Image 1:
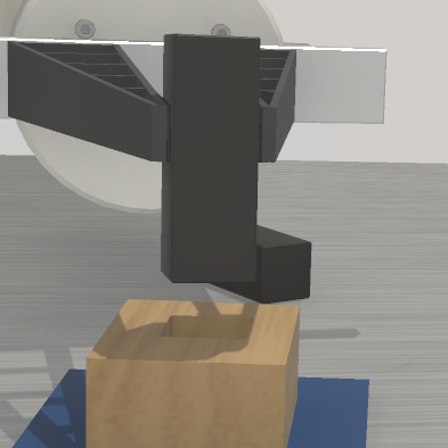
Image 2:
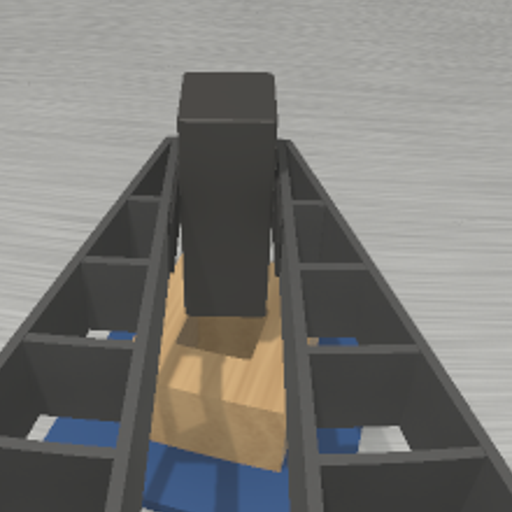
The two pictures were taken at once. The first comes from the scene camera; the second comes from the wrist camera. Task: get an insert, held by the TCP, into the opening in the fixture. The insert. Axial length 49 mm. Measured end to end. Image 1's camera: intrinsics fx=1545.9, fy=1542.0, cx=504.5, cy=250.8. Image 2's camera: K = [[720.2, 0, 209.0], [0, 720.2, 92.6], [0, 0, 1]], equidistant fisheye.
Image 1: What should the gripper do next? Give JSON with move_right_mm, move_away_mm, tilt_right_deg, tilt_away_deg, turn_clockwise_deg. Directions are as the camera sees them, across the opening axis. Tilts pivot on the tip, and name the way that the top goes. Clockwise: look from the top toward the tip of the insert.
{"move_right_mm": 0.2, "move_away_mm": 0.8, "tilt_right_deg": 0, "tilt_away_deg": -5, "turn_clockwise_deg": 15}
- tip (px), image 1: [207, 277]
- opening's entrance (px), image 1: [207, 327]
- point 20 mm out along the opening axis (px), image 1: [209, 231]
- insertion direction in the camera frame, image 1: [-0.06, 0.98, 0.20]
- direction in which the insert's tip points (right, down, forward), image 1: [-0.04, 0.99, 0.12]
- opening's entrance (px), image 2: [223, 326]
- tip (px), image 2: [226, 288]
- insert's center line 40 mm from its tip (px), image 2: [227, 135]
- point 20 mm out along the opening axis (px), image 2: [225, 257]
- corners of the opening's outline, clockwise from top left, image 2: [198, 294], [270, 309], [250, 361], [174, 343]
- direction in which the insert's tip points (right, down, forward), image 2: [0.01, 0.86, 0.51]
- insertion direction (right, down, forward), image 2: [-0.01, 0.90, 0.43]
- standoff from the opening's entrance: 11 mm
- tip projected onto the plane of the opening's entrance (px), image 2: [225, 324]
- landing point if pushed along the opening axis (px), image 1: [206, 327]
